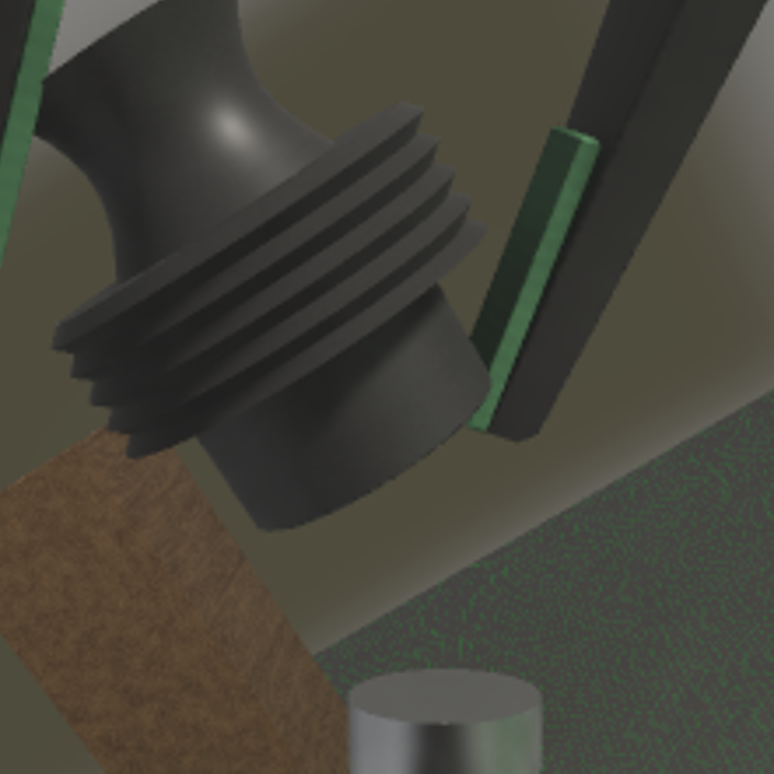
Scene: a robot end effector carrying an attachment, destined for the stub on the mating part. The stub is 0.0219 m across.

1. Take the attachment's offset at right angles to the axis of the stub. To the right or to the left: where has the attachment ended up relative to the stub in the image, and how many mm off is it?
To the left, 8 mm

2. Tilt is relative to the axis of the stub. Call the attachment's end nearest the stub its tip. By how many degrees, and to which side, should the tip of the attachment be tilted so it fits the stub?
30° to the left

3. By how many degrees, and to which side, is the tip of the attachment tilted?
30° to the right

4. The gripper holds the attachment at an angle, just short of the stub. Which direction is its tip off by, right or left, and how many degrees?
Right, 30 degrees

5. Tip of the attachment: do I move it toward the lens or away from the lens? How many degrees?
Toward the lens, 10°

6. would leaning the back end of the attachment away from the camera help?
yes

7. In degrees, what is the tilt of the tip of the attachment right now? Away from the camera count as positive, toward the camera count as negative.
+10°
